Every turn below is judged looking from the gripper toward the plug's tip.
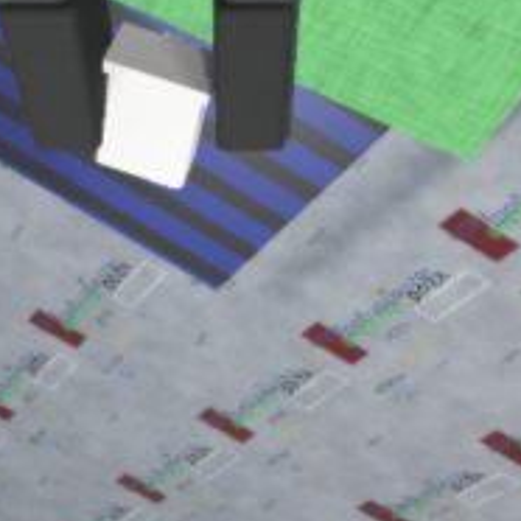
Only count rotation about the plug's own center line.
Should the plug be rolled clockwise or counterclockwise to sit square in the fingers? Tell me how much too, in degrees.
15.3 degrees counterclockwise

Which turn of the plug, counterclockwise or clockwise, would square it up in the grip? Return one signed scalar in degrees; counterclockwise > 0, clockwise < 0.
15.3
